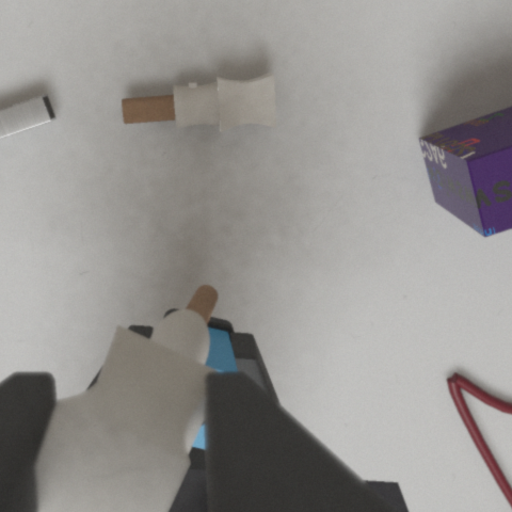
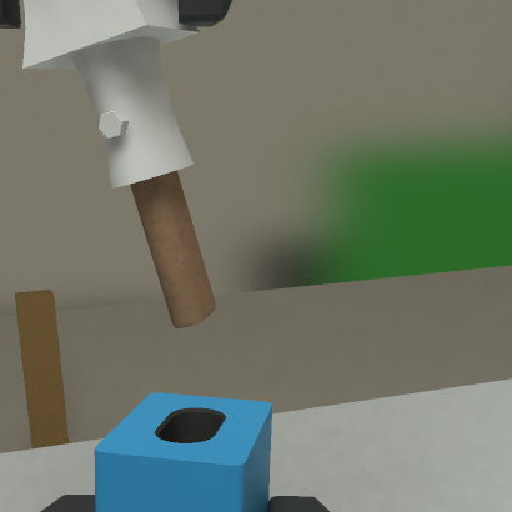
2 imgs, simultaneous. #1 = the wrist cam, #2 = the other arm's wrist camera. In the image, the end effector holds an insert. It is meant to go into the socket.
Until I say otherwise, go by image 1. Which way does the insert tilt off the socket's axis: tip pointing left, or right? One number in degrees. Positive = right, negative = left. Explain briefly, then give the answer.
Tip at [202, 305]
50 mm back along its center line: [112, 467]
If it were straight, that would be at [234, 473]
The difference has a component of 120.4 px left
At about 8.32 px/mm, that's 120.4 / 8.32 = 14.5 mm
Its tail end leans asin(14.5 / 50) = 17° that way, so its tip points right
Answer: 17

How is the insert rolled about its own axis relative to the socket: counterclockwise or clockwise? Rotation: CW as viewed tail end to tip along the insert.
Clockwise

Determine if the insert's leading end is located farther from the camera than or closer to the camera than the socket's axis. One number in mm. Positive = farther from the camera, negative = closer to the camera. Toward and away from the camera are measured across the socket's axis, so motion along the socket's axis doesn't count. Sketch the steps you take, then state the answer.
Image 1: tip at [202, 305], socket at [195, 407]
Image 2: tip at [195, 317], socket at [191, 424]
Let g be the gap along the axis, d the offset away from image 1's camera, and s the offset to the right in image 1
s ≈ 4.4 mm
In image 1 it looks -18.5 mm out along the axis: 0.53 g + 0.85 d - 0.02 s = -18.5
In image 2 it looks 14.1 mm out along the axis: 0.94 g - 0.33 d + 0.05 s = 14.1
Solving: g = 5.9 mm, d = -25.3 mm
Answer: -25.3

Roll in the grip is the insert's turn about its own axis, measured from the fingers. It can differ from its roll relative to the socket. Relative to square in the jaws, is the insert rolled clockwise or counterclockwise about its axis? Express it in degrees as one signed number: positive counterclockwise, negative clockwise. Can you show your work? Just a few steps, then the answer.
Across its tip, its midline runs from [192, 300] to [213, 309]
Square in the fingers, that would run from [192, 304] to [213, 306]
So it's rolled about 20° clockwise
Answer: -20
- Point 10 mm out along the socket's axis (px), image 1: [199, 434]
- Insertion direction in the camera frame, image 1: [-0.05, -0.31, 0.95]
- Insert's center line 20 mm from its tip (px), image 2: [151, 169]
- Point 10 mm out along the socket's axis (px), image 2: [192, 328]
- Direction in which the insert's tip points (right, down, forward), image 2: [0.27, 0.93, 0.23]
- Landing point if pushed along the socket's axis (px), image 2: [194, 359]
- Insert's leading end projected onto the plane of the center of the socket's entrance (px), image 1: [200, 293]
